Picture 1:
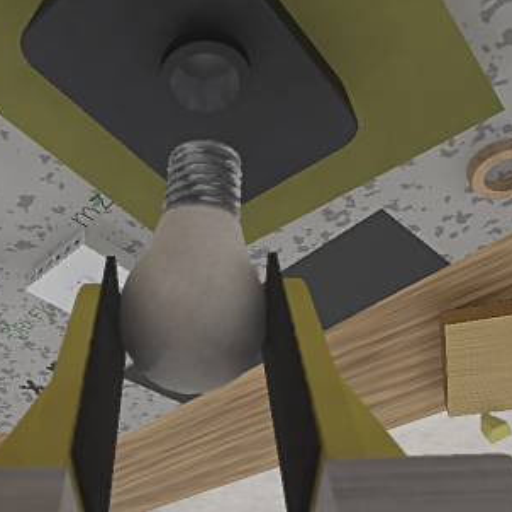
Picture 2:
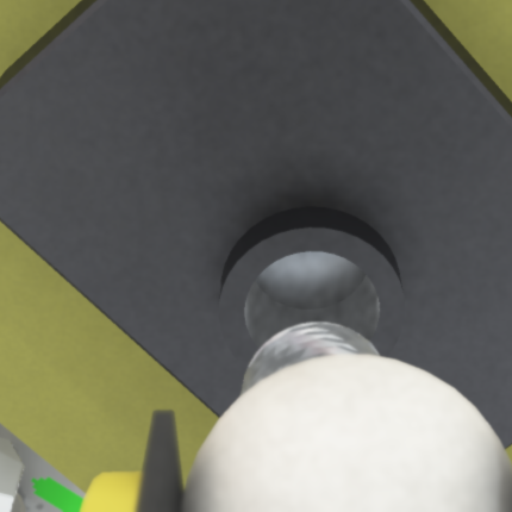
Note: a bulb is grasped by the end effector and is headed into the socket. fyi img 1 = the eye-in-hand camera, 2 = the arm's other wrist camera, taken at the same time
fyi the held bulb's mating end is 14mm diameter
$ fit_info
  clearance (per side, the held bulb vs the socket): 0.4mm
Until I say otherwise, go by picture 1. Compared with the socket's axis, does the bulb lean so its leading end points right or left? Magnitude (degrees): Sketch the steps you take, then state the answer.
Leading end at (205,160)
30 mm back along its center line: (192,319)
If it were straight, that would be at (205,295)
The difference has a component of 13.5 px left
At about 6.73 px/mm, that's 13.5 / 6.73 = 2.0 mm
Its back end leans asin(2.0 / 30) = 4° that way, so its leading end points right
Answer: Right, 4°
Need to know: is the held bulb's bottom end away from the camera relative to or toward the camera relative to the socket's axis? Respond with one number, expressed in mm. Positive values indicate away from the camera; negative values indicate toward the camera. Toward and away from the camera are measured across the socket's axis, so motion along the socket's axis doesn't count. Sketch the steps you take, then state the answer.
Picture 1: leading end at (205,160), socket at (205,84)
Picture 2: leading end at (315,392), socket at (312,312)
Let g be the gap along the axis, d the offset away from picture 1's camera, and s the offset to the right in picture 1
s ≈ 0.1 mm
In picture 1 it looks 14.2 mm out along the axis: 0.52 g + 0.85 d = 14.2
In picture 2 it looks 7.2 mm out along the axis: 0.48 g - 0.88 d - 0.01 s = 7.2
Solving: g = 21.5 mm, d = 3.5 mm
Answer: +3.5
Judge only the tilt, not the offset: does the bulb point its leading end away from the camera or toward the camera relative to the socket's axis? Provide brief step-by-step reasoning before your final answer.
If it were straight, the bulb would be seen about 40° from end-on
It's seen about 54° from end-on
Its back end leans 54 - 40 = 14° away from the camera, so its leading end points toward the camera
Answer: Toward
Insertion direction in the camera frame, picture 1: [0.02, -0.63, 0.78]
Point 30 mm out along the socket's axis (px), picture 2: (320,483)
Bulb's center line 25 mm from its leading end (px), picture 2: (345,504)
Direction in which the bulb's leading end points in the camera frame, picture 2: [-0.12, -0.13, 0.98]
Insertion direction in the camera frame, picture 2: [-0.06, -0.38, 0.92]
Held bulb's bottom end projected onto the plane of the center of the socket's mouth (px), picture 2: (310,283)
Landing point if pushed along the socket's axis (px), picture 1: (205,98)
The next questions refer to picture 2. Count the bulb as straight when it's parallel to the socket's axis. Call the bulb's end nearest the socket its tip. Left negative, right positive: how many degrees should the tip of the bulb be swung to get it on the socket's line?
4°
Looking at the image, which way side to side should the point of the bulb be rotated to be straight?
Right
